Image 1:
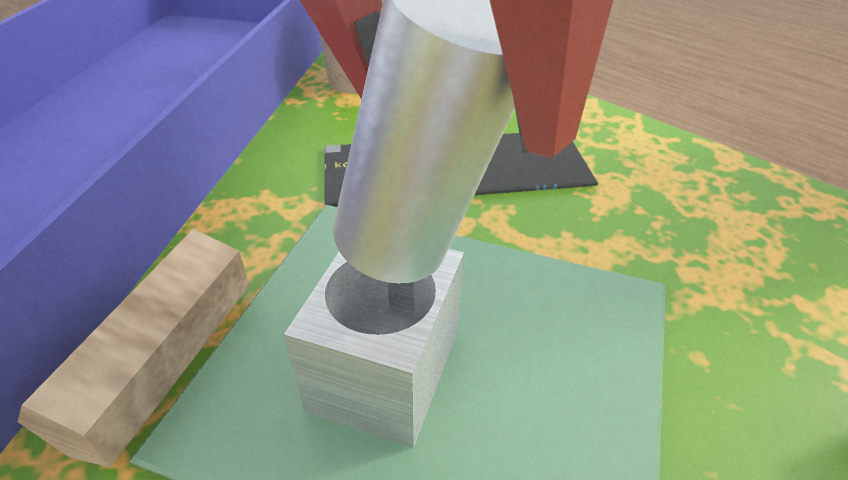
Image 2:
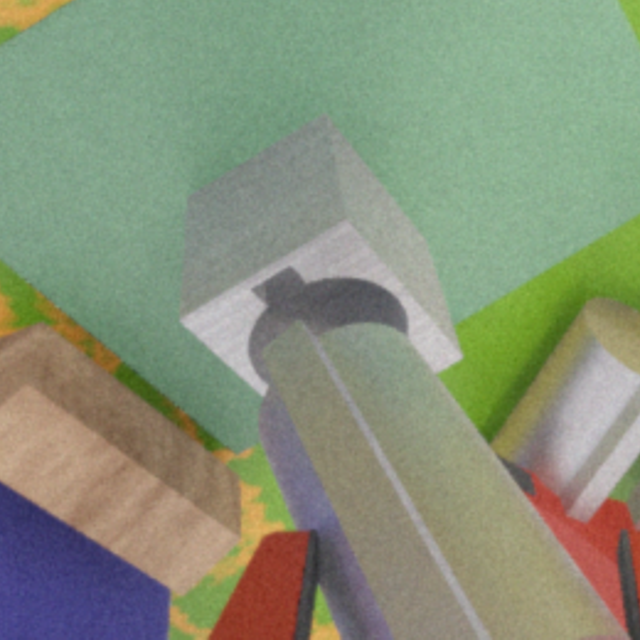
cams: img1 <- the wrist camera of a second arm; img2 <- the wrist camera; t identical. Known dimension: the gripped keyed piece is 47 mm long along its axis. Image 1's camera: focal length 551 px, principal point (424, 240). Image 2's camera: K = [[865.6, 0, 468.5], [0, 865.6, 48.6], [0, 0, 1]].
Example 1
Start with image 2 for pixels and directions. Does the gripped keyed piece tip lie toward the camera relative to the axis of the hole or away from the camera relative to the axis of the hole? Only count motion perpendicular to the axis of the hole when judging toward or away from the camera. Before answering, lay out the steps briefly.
Image 2: tip at (344, 400), hole at (330, 340)
Image 1: tip at (390, 236), hole at (380, 290)
Let g be the gap along the axis, d the offset away from image 2's camera, and s the offset to the right in image 2
s ≈ 0.7 mm
In image 2 it looks 7.7 mm out along the axis: 0.71 g + 0.71 d = 7.7
In image 1 it looks 10.2 mm out along the axis: 0.67 g - 0.46 d - 0.58 s = 10.2
Solving: g = 13.8 mm, d = -3.0 mm
Final answer: Toward
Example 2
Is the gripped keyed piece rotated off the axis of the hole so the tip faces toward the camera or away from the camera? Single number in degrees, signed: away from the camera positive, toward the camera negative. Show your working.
If it were straight, the gripped keyed piece would be seen about 49° from end-on
It's seen about 43° from end-on
Its back end leans 49 - 43 = 6° toward the camera, so its tip points away from the camera
Final answer: 6
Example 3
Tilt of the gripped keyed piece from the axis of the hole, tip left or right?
Left
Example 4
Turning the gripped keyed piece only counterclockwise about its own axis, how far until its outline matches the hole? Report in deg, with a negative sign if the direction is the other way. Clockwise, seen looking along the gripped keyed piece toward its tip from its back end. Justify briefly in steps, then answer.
Across its tip, its midline runs from (274, 462) to (410, 341)
Matched to the hole, that would run from (275, 462) to (410, 340)
So it's rolled about 1° clockwise
Final answer: 1
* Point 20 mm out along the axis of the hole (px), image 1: (375, 217)
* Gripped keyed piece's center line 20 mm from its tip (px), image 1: (417, 159)
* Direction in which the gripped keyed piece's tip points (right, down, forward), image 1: [-0.27, 0.64, 0.72]
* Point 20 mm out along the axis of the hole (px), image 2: (347, 457)
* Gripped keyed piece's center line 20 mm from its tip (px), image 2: (408, 513)
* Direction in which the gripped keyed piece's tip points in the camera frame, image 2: [-0.47, -0.28, 0.84]
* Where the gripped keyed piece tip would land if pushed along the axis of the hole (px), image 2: (332, 324)
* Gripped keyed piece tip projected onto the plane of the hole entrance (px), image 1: (393, 284)
